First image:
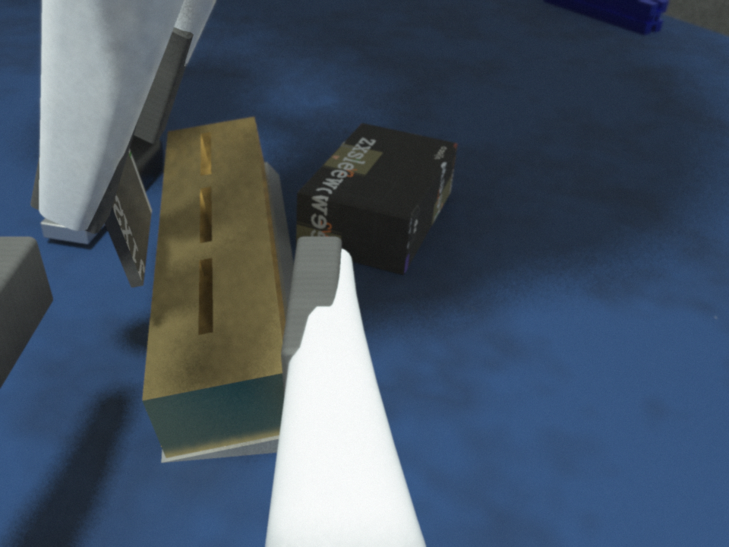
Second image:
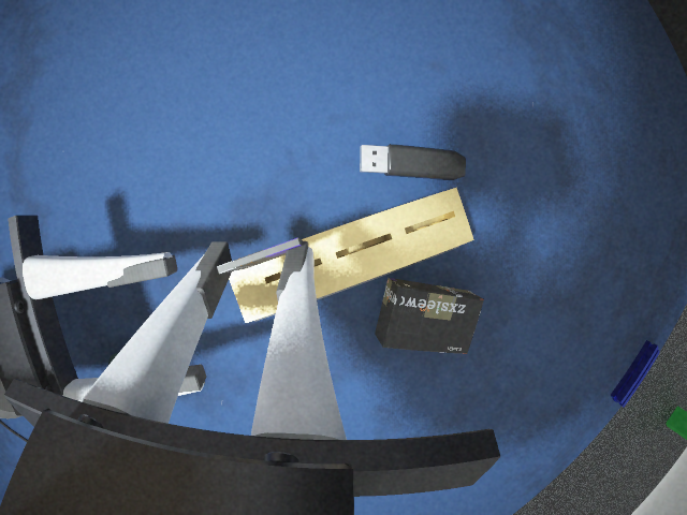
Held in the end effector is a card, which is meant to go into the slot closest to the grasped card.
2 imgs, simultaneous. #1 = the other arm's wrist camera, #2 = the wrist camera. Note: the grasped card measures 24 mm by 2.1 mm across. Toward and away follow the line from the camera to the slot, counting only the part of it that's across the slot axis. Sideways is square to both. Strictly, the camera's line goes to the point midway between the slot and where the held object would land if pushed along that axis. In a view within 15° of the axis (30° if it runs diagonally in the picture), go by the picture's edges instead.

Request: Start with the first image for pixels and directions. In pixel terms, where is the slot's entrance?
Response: (205, 293)

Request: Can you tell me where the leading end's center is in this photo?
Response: (142, 247)

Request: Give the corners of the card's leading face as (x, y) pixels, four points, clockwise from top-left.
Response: (141, 213), (152, 211), (143, 286), (131, 288)

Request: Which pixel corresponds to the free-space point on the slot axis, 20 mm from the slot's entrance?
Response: (180, 210)

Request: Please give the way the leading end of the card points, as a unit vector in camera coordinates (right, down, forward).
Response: [0.12, 0.77, 0.62]

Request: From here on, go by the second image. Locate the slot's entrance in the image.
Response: (293, 270)

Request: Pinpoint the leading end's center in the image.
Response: (274, 255)

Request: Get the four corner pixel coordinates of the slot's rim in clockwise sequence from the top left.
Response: (264, 277), (320, 257), (322, 264), (266, 283)

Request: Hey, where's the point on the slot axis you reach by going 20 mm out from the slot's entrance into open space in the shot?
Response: (289, 274)

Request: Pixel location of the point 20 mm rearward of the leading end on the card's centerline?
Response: (265, 255)

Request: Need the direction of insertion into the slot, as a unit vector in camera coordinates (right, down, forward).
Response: [-0.09, -0.02, 1.00]

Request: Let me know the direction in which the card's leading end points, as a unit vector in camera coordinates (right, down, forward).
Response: [-0.06, -0.01, 1.00]

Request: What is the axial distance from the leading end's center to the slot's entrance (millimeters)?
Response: 15.6 mm

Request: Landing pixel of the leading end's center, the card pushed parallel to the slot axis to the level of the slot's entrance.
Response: (279, 255)

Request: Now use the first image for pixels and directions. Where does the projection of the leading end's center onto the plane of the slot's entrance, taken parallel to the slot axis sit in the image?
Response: (165, 311)

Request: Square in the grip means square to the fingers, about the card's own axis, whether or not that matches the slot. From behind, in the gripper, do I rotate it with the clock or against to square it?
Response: with

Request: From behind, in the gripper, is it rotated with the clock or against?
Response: against

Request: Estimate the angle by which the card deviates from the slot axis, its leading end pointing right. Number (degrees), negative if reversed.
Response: +1

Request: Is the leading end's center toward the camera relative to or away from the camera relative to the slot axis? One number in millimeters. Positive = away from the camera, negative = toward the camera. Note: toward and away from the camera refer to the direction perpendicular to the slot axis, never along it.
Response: -1.5

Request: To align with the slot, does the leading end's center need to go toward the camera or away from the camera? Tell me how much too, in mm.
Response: Away, 1.5 mm

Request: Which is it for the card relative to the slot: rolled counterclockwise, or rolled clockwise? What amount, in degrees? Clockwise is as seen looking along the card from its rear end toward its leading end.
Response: 0 degrees
